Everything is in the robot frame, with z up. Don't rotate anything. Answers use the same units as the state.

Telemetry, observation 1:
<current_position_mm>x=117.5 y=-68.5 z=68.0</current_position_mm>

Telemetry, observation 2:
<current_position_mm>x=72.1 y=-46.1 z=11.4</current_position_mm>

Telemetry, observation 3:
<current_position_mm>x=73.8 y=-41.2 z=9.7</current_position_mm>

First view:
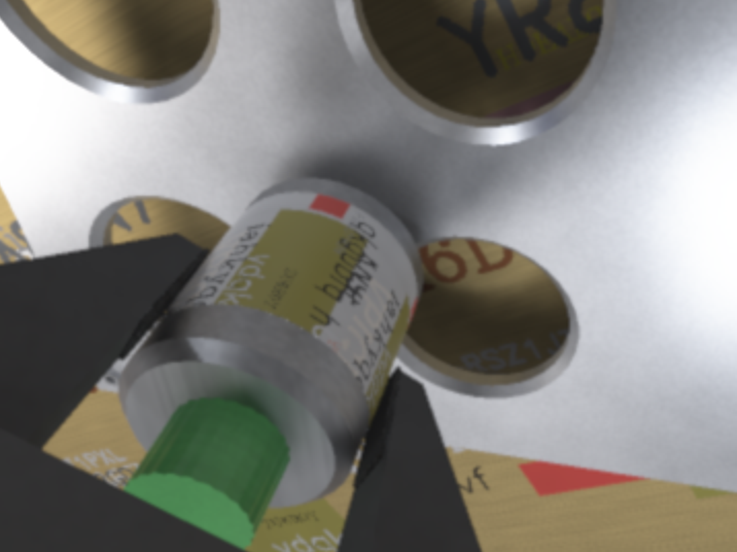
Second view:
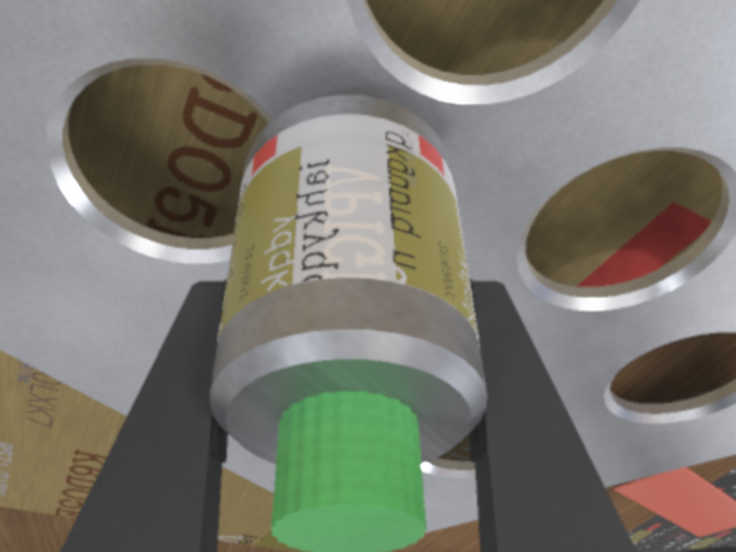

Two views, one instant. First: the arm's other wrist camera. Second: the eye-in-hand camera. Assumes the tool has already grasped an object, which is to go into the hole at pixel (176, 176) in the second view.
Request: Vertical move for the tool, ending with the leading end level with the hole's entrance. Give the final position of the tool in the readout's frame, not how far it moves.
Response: x=73.8 y=-41.2 z=6.4

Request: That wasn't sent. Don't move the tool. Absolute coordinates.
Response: x=73.8 y=-41.2 z=9.7

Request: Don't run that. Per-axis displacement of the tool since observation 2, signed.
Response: x=1.7 y=4.9 z=-1.7
